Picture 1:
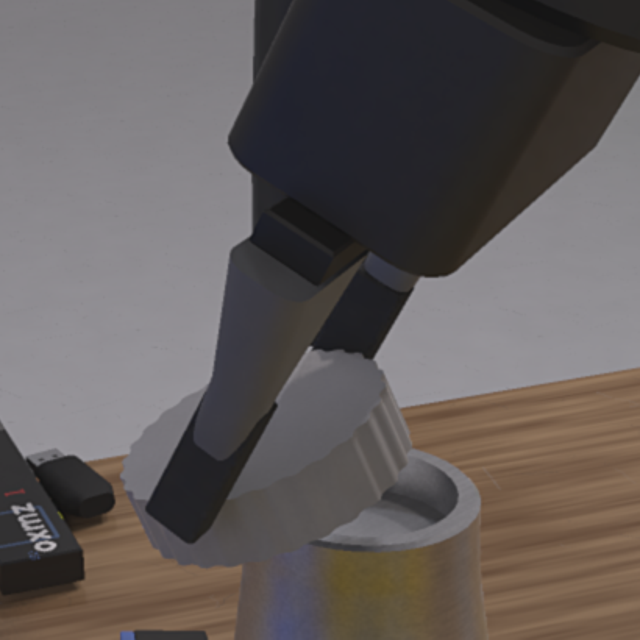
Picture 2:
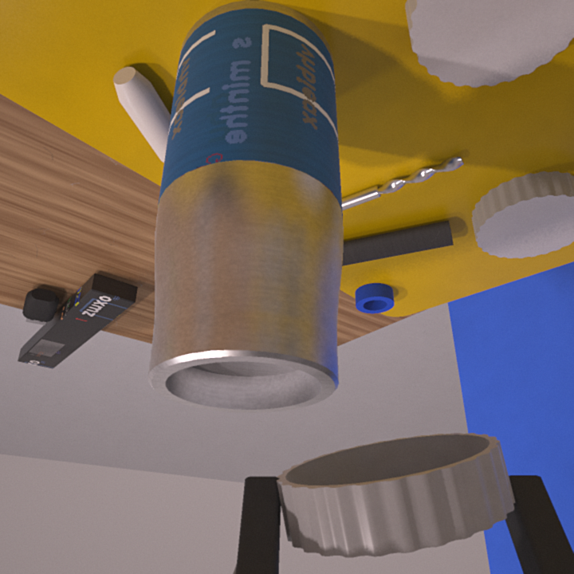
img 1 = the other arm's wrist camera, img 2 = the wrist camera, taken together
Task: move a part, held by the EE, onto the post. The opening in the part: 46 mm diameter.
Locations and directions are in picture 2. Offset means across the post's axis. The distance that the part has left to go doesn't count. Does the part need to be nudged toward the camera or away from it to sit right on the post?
Toward it
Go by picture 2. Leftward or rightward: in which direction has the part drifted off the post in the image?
Rightward
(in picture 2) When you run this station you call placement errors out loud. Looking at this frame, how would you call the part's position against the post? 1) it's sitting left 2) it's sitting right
2
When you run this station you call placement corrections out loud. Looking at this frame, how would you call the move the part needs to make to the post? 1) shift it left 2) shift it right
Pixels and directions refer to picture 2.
1
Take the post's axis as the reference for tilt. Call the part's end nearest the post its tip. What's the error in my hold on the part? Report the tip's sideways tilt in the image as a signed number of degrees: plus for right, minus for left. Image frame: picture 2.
-10°
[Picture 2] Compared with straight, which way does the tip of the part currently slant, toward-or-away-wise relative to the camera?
Toward the camera
